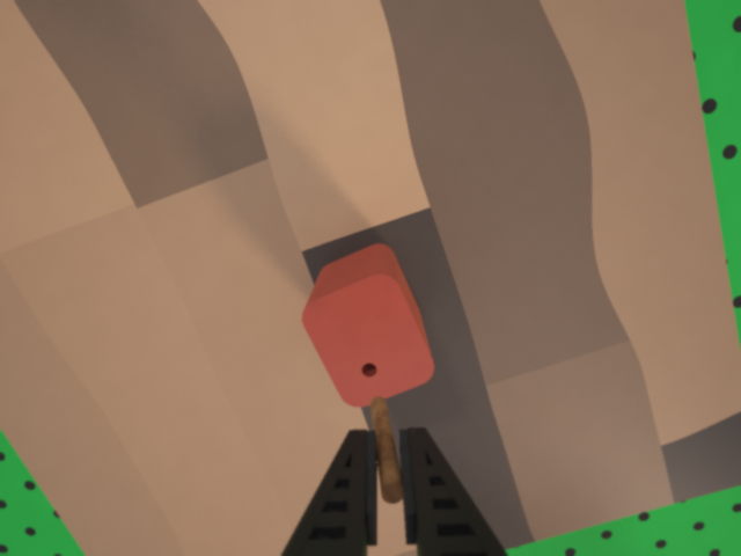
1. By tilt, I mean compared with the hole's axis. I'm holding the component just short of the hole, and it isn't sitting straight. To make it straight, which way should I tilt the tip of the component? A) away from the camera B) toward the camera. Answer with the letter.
B
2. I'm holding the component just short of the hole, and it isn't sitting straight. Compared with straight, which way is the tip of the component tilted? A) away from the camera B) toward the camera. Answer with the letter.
A
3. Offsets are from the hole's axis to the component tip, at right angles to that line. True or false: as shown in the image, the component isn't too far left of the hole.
True
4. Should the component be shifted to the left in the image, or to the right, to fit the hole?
It should be shifted to the left.
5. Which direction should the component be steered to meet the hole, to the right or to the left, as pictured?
It should be steered to the left.
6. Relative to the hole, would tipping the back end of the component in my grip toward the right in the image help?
No
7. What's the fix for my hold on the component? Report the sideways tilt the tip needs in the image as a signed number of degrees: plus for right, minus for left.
4°
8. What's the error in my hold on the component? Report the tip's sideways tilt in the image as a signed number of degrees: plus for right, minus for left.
-4°
